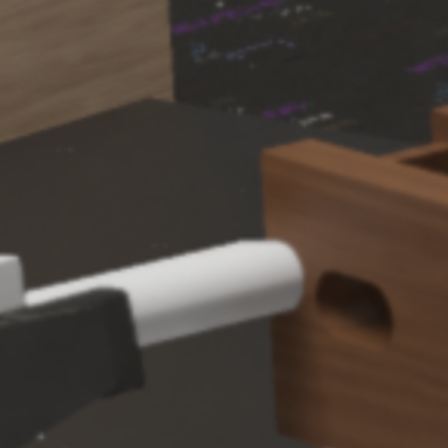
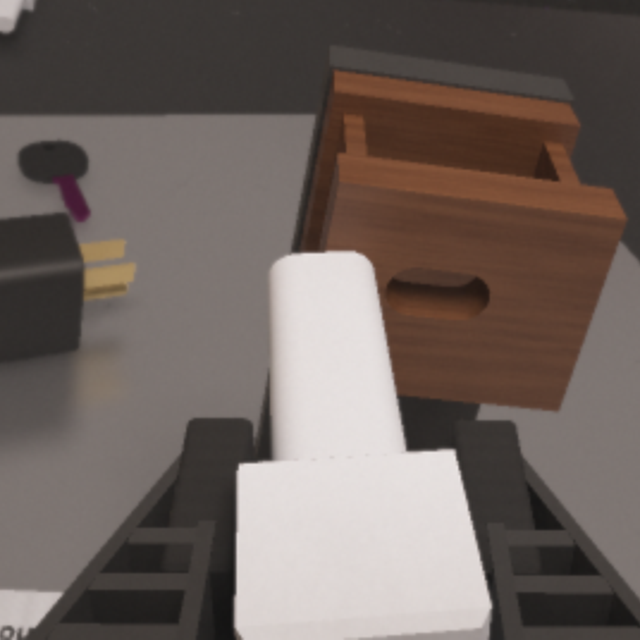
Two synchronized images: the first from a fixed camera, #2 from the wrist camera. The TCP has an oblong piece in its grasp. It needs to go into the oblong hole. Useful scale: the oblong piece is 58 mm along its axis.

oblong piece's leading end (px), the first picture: (264, 275)
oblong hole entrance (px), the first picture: (354, 310)
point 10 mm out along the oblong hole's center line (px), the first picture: (284, 328)
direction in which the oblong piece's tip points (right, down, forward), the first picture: [0.78, -0.21, 0.58]
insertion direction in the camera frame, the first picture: [0.81, -0.23, 0.54]
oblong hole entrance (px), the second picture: (437, 294)
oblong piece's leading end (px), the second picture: (321, 277)
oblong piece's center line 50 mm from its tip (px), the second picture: (355, 618)
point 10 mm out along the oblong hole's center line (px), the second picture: (447, 344)
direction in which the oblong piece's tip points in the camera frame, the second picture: [-0.09, -0.41, 0.91]
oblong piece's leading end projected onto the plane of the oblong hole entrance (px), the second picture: (321, 274)
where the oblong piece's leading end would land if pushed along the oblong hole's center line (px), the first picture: (268, 274)
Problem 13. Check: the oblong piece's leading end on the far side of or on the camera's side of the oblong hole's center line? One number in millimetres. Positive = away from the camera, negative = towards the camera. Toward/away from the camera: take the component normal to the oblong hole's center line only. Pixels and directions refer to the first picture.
15.0
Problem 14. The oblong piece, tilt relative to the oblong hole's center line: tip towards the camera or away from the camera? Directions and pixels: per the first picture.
away
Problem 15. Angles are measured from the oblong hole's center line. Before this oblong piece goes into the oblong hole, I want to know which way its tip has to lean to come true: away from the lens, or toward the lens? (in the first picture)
Toward the lens
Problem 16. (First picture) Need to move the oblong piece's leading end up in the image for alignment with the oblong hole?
no
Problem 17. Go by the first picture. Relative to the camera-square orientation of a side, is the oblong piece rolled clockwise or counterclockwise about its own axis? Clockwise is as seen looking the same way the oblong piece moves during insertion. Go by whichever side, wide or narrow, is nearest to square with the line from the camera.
clockwise
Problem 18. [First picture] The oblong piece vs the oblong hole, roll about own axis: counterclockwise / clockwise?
counterclockwise
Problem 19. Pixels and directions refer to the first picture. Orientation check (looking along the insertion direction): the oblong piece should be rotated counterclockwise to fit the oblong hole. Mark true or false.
False
